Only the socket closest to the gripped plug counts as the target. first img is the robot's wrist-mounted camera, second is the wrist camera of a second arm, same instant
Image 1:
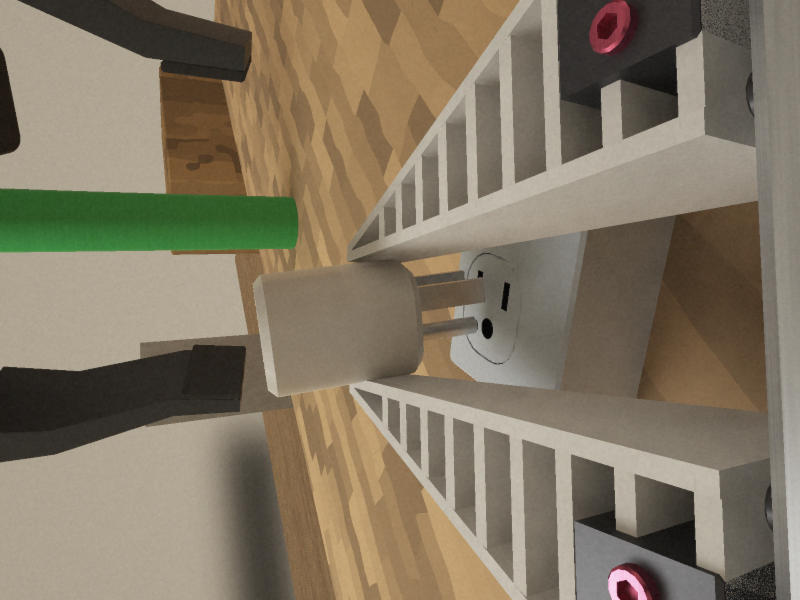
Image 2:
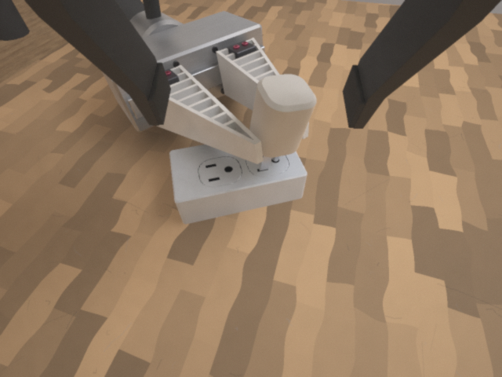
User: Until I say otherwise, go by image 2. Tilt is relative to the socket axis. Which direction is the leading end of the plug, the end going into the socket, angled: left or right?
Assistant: left
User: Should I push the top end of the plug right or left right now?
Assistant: Left
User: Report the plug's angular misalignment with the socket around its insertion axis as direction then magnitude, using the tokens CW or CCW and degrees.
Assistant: CCW 5
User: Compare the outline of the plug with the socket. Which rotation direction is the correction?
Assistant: Clockwise
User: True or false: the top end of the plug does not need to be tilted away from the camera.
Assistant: False
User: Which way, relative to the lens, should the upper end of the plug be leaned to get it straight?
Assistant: Away from the lens
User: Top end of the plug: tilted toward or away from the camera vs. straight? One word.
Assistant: toward
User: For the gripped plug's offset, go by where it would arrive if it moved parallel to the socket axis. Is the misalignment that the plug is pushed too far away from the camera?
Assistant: No
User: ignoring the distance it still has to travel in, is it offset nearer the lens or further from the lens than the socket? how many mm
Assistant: nearer the lens, 2 mm
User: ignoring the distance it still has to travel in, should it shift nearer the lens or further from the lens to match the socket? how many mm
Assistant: further from the lens, 2 mm
